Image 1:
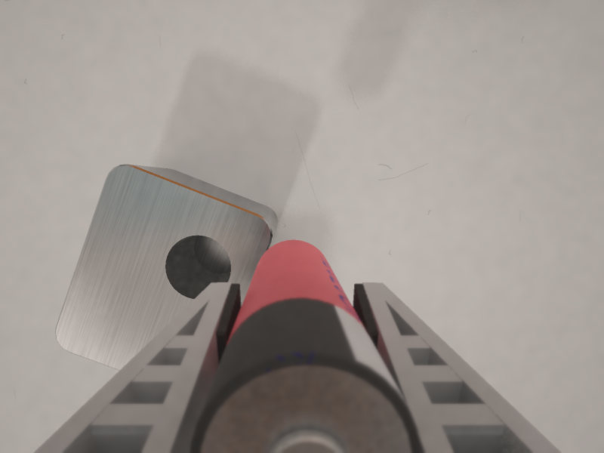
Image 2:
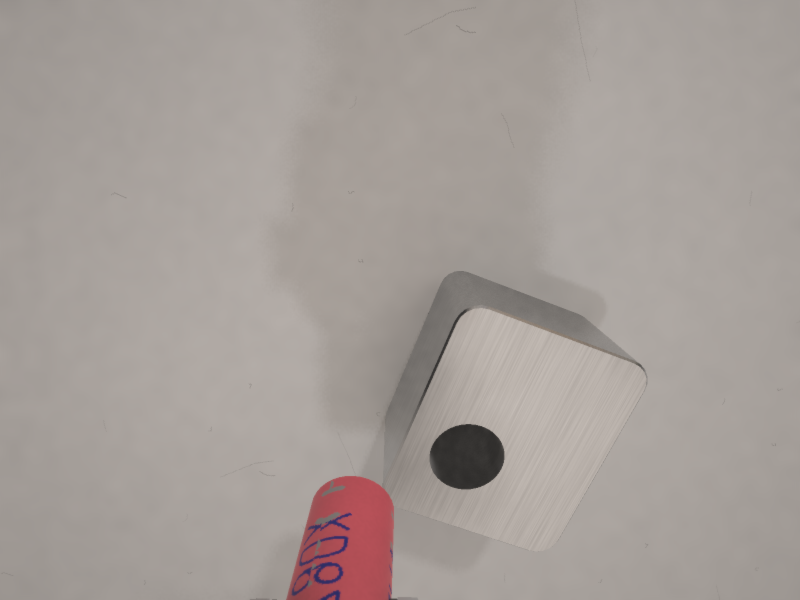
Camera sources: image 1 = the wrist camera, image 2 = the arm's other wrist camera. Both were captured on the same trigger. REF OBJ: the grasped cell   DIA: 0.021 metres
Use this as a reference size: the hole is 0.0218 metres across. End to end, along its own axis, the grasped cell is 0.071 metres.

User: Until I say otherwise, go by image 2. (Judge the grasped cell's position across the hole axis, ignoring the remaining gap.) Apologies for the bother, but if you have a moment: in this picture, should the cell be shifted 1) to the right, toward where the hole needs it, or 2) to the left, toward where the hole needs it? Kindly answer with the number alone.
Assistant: 1
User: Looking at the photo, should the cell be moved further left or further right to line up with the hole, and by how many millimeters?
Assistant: Further right, 32 mm
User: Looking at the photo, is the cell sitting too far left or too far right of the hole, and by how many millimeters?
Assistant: Too far left, 32 mm
